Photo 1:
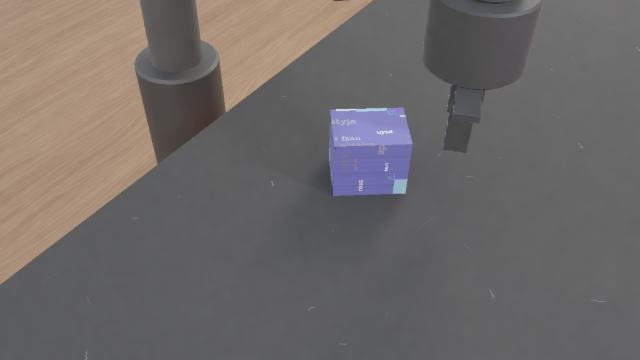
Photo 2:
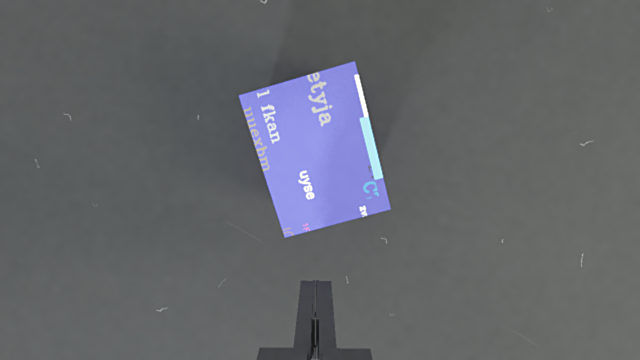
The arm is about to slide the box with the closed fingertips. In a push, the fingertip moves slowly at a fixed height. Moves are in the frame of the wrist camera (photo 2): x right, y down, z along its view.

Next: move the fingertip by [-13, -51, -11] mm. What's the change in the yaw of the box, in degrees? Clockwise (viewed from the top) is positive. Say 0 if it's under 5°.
23

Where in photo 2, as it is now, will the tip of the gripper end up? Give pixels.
[287, 195]

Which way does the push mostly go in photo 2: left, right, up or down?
up

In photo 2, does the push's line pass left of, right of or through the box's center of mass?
Left of it

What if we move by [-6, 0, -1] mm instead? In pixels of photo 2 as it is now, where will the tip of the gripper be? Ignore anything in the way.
[304, 297]

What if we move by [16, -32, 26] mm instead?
[343, 225]
